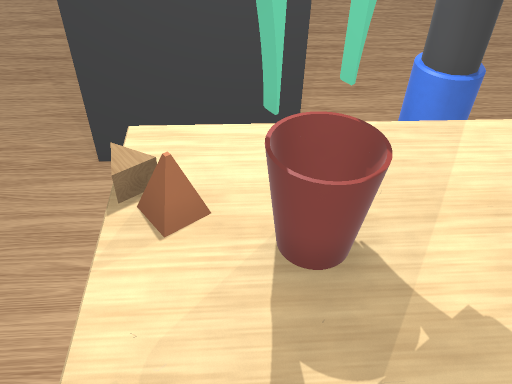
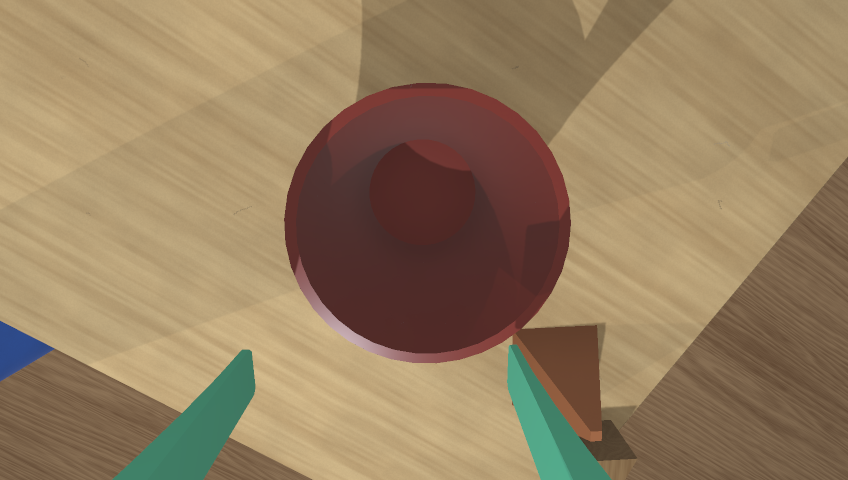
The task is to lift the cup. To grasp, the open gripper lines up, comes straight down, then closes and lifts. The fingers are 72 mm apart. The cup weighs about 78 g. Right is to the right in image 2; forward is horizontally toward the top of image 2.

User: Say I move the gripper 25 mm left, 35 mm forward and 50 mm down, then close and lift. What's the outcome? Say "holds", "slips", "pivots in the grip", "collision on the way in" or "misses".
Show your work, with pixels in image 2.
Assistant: Open fingertips: (223, 215) and (417, 212)
Their height above the table: 63 mm
Way in: clear.
The fingers overlap it by 33 mm from their tips.
Width at the pads: 8 mm
Once gripped, the pads press on it about 5° from head-on.
Weight: about 78 g
Center of mass: (424, 206), 39 mm horizontally from the middle of where it's gripped
The pads can hold that.
Answer: holds
